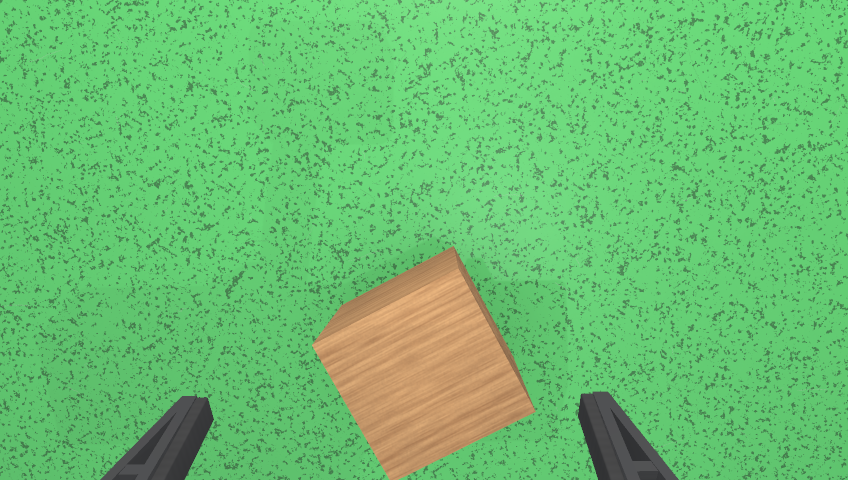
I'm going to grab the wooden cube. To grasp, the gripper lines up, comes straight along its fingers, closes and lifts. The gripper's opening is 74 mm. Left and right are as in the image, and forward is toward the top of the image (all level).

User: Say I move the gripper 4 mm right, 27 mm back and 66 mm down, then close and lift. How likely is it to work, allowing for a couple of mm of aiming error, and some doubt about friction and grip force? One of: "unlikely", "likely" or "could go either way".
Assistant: unlikely

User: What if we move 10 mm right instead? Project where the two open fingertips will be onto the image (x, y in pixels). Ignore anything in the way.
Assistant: (258, 407) and (627, 404)

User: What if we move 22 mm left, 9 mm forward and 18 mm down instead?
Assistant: (148, 337) and (464, 333)
